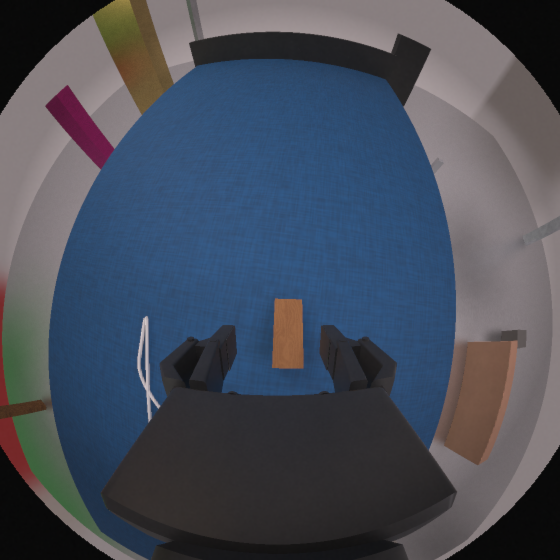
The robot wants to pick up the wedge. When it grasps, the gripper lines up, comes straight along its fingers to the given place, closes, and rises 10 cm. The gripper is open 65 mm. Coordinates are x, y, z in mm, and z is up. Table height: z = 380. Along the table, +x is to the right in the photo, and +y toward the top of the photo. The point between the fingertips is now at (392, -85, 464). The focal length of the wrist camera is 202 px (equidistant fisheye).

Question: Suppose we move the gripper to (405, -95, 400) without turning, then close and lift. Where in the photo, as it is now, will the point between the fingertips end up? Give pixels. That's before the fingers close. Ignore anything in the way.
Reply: (289, 345)

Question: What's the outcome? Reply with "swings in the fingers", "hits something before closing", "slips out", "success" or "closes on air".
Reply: success
